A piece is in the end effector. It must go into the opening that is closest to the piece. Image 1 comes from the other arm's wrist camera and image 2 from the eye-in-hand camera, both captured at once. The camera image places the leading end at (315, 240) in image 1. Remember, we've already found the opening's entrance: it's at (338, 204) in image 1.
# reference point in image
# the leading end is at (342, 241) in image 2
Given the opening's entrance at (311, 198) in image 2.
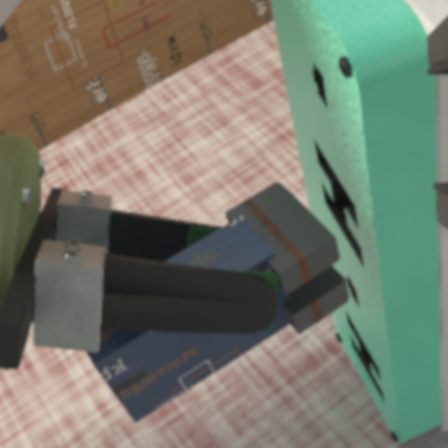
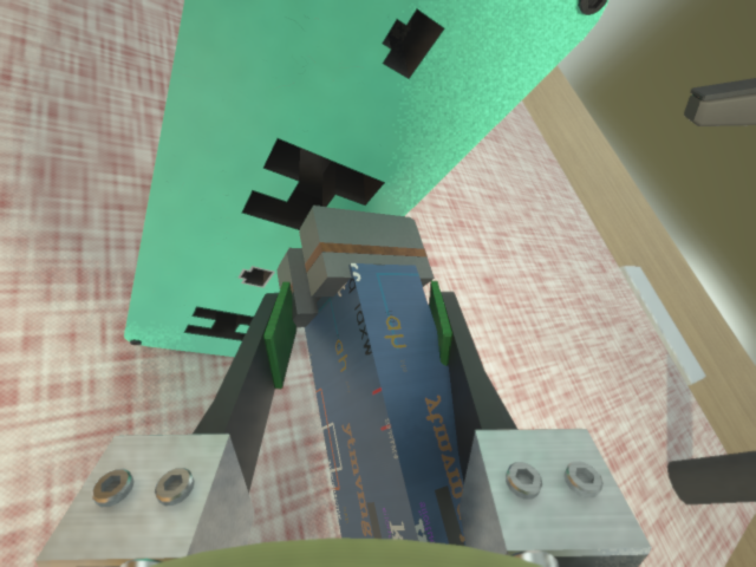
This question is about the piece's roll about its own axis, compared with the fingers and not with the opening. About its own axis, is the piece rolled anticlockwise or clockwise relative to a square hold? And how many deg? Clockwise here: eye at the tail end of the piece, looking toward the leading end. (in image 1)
clockwise, 29 degrees
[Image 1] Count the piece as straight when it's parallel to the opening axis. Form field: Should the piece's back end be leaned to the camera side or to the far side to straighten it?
The back end should be leaned 8° to the far side.
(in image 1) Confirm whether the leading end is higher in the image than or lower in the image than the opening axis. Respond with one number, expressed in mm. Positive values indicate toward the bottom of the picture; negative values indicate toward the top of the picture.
8
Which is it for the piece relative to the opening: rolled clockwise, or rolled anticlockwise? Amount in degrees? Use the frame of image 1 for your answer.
anticlockwise, 4 degrees
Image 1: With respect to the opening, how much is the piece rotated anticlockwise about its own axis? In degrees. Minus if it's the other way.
4
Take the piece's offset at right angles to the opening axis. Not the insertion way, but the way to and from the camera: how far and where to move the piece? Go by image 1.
6 mm farther from the camera
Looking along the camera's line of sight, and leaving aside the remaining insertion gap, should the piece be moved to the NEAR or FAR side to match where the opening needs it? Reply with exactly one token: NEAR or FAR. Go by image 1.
FAR
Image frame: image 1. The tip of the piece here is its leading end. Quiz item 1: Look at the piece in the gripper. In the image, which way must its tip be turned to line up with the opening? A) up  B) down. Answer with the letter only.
B
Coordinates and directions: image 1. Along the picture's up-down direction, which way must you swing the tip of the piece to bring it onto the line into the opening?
Downward
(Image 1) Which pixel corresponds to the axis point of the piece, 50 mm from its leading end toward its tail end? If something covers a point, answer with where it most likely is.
(175, 327)
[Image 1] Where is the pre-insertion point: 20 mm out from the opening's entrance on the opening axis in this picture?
(280, 227)
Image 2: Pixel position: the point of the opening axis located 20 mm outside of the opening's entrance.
(309, 255)
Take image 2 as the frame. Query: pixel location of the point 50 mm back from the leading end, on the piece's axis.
(386, 421)
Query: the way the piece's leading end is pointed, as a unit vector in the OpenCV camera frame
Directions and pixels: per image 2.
[-0.24, -0.89, 0.40]
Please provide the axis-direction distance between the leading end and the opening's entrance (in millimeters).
12 mm
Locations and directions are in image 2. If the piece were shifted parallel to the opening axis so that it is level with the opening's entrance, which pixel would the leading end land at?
(342, 208)
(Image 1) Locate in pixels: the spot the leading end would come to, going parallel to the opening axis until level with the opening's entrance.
(352, 225)
